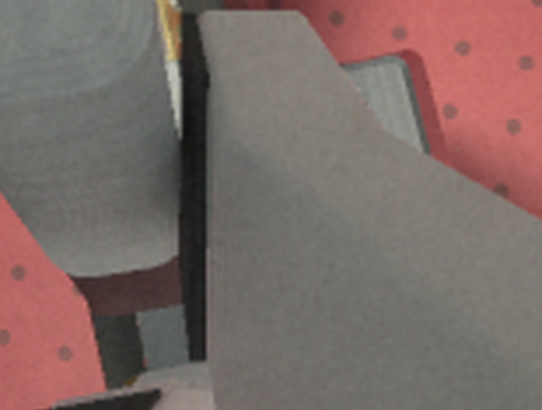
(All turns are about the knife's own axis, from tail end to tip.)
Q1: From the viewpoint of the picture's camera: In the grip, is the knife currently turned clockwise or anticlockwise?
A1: Anticlockwise
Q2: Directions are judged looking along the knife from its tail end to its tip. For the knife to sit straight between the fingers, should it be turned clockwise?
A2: Yes
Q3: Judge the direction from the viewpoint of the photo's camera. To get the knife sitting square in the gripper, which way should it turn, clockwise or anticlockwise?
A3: Clockwise
